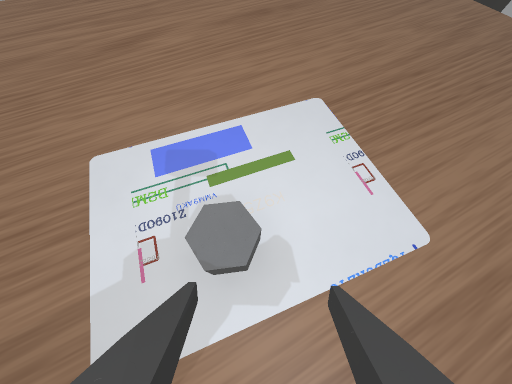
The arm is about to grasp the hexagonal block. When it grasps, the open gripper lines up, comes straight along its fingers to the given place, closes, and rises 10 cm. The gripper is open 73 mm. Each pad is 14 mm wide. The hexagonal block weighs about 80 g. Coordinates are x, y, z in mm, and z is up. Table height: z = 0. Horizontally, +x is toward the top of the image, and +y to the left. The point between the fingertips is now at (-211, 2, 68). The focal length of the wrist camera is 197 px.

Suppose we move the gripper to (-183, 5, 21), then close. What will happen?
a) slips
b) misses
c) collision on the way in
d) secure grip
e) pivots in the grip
c
